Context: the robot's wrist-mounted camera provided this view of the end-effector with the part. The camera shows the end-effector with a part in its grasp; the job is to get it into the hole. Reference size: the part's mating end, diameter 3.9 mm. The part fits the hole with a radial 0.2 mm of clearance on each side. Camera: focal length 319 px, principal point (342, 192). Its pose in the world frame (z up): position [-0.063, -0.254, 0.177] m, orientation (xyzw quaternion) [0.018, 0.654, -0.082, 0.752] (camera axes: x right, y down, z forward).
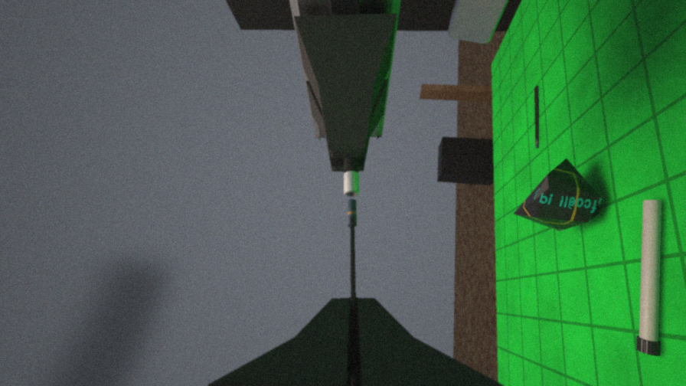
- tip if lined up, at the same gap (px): (351, 198)

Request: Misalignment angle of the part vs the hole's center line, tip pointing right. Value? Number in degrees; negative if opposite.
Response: 0

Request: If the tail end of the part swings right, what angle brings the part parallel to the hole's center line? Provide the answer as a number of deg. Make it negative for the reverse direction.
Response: 0
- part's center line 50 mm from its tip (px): (353, 317)

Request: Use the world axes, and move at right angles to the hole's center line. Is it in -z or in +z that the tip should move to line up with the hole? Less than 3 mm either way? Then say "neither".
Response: neither

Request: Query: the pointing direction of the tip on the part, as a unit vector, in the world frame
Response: [0.27, -0.95, 0.13]

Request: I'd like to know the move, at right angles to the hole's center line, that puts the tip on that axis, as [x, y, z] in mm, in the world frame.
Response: [-2.9, -0.9, -0.1]
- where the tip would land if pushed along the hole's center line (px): (351, 197)
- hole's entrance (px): (351, 194)

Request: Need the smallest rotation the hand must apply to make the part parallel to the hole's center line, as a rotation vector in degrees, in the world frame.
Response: [0, 0, 0]

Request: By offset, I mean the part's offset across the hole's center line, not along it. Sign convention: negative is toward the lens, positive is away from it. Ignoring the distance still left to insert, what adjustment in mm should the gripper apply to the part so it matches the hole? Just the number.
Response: -3

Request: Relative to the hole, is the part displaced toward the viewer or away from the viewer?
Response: Away from the viewer
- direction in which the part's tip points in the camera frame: [0.00, -0.91, 0.41]
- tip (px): (352, 200)
